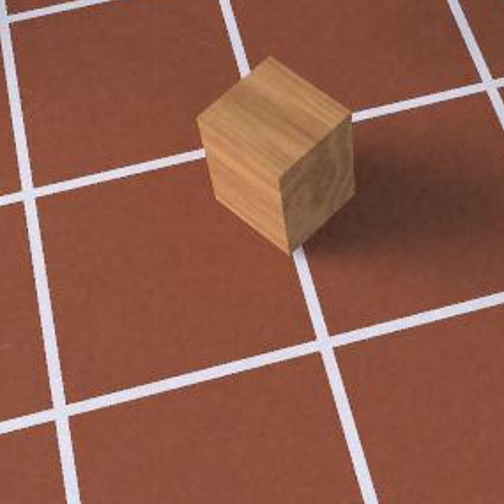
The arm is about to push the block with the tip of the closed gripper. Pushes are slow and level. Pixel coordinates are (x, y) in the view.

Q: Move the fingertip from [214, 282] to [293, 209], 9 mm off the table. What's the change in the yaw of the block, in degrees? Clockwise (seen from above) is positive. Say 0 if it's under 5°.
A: -27
